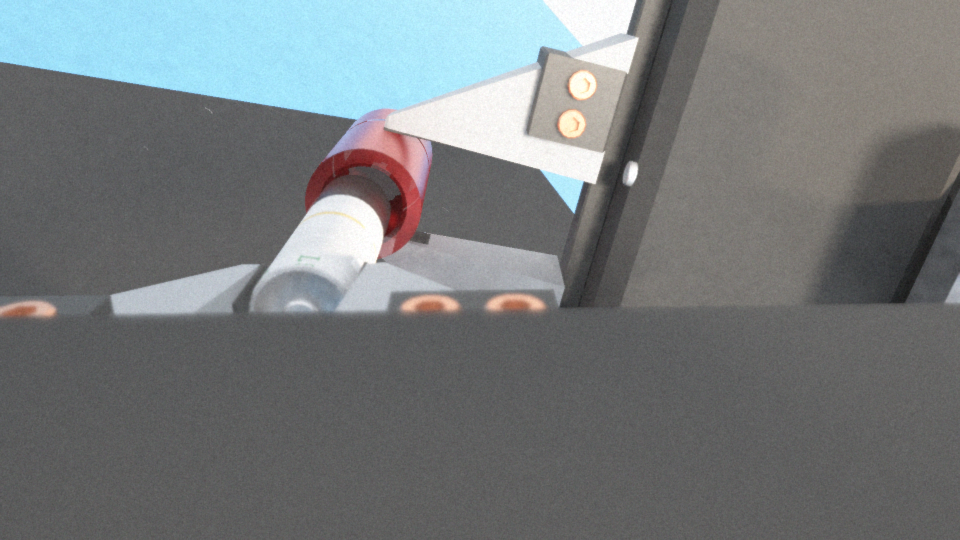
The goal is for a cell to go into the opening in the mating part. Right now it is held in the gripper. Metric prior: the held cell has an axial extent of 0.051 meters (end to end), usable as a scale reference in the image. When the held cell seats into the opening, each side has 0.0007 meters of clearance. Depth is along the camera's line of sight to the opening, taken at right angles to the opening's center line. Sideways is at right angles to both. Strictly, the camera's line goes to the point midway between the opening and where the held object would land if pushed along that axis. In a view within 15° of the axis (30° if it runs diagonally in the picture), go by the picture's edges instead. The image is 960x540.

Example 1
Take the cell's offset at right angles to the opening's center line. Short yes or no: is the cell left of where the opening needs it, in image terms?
Yes
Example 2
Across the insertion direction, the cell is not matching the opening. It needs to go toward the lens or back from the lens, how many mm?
Toward the lens, 1.3 mm.
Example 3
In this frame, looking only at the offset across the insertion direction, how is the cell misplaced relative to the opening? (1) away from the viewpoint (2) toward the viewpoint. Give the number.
1
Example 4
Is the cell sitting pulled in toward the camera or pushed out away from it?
Pushed out away from the camera, 1.3 mm.
